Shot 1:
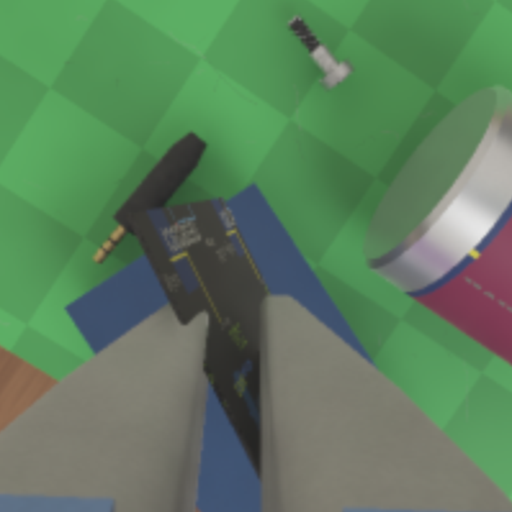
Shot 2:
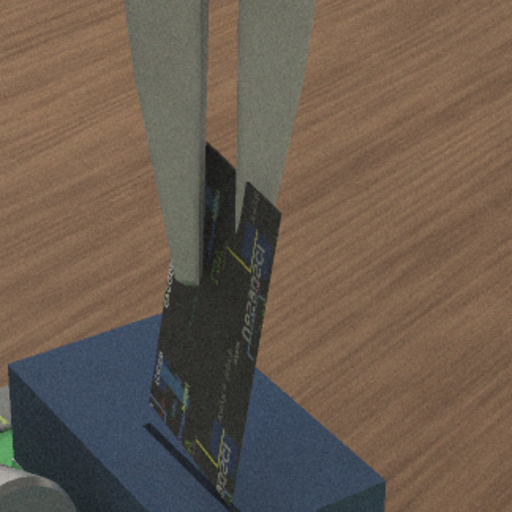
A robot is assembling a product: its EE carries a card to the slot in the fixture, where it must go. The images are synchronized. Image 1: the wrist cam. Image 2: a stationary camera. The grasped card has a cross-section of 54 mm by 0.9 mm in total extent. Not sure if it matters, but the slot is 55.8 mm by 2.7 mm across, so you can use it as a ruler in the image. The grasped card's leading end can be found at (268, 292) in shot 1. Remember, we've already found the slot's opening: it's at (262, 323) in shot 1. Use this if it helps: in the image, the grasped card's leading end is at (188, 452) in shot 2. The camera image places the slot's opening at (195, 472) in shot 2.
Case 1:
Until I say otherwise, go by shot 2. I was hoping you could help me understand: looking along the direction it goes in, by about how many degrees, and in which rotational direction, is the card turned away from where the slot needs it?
7° clockwise
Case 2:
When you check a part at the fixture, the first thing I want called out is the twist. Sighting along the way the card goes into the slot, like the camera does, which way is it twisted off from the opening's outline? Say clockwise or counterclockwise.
clockwise
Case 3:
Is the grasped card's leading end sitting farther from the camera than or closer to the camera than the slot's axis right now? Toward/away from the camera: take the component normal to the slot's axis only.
Closer
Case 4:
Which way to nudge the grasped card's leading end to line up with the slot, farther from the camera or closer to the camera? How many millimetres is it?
9 mm farther
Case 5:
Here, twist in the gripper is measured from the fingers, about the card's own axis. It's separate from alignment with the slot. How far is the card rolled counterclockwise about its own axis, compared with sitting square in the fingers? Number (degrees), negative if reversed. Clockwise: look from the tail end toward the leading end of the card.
+29
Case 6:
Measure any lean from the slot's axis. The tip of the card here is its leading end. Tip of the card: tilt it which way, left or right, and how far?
8° to the right
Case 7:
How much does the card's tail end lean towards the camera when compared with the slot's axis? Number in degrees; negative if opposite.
-5
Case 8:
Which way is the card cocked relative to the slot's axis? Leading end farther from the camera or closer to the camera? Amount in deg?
5 deg closer
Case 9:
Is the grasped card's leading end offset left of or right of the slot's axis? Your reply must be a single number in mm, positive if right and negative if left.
-2
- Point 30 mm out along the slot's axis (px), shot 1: (265, 335)
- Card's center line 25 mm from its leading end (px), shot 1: (257, 308)
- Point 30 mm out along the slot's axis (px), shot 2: (194, 384)
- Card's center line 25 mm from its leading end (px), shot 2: (201, 373)
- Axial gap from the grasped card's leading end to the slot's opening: 14 mm
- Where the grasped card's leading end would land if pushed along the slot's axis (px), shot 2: (188, 492)
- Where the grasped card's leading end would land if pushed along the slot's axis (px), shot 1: (266, 289)
